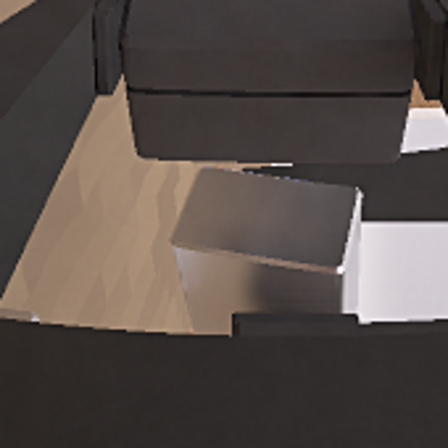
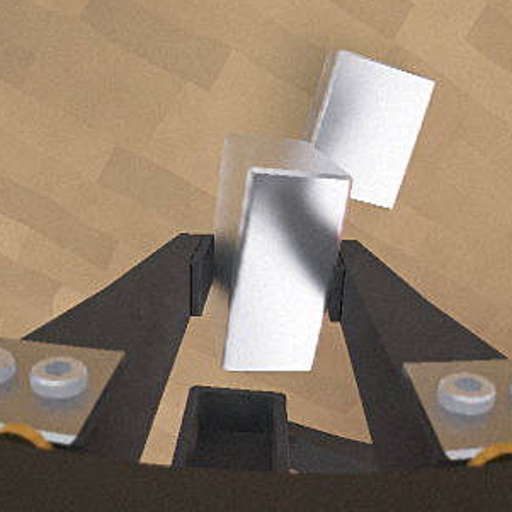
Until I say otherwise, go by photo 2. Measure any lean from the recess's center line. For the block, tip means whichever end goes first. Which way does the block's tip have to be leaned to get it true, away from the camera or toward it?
Toward
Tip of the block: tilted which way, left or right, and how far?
4° to the left
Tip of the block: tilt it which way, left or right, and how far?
4° to the right
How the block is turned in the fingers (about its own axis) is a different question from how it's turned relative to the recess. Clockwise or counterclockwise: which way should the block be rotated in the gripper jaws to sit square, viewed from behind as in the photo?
Clockwise
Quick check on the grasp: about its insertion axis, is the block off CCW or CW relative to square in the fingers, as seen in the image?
CCW
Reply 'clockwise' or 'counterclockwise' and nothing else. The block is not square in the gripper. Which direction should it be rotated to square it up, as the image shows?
clockwise
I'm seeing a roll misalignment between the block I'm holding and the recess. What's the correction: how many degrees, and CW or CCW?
13° CW
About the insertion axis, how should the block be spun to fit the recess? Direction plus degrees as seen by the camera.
CW 13°
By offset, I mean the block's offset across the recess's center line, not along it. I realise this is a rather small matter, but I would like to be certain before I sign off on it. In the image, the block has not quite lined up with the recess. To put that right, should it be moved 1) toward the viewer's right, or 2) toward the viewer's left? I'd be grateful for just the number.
2
